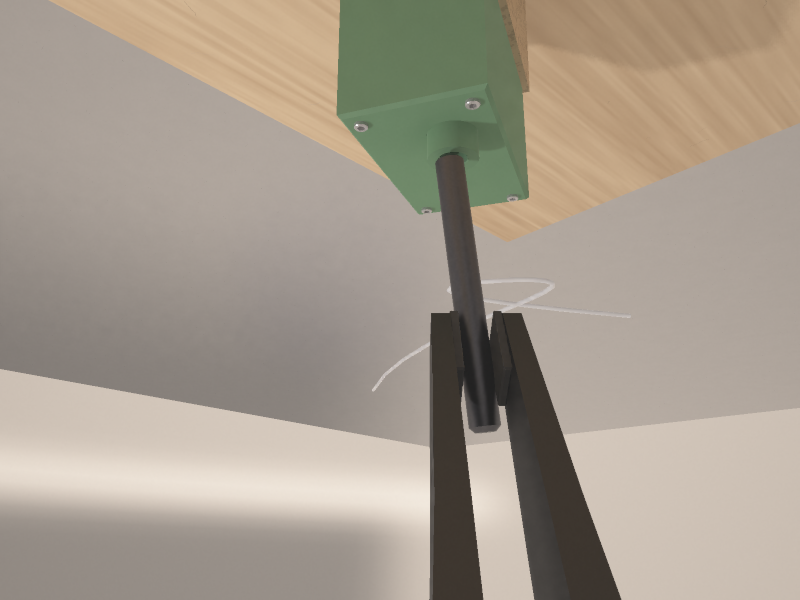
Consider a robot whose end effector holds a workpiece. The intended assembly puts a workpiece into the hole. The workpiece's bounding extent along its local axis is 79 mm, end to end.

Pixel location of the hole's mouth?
[453, 159]

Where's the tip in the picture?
[448, 157]

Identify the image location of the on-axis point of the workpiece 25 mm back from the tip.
[459, 237]

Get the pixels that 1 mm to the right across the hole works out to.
3.3

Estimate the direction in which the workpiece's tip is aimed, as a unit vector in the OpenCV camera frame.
[-0.10, -0.96, 0.27]

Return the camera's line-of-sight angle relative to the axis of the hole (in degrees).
61 degrees

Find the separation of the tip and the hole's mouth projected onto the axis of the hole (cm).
0.21 cm

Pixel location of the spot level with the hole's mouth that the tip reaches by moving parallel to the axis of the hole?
[448, 151]

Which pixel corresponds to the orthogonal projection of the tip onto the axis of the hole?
[453, 166]

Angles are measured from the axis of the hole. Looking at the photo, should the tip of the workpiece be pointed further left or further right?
It should be pointed further right.

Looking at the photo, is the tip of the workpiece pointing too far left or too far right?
It's pointing too far left.

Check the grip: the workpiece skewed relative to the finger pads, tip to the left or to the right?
Left

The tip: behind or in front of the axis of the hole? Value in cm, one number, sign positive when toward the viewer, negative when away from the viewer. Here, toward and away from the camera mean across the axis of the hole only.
0.52

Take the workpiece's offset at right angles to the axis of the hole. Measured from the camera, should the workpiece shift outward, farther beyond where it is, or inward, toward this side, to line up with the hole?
Outward

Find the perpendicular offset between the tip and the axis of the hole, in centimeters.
0.53 cm
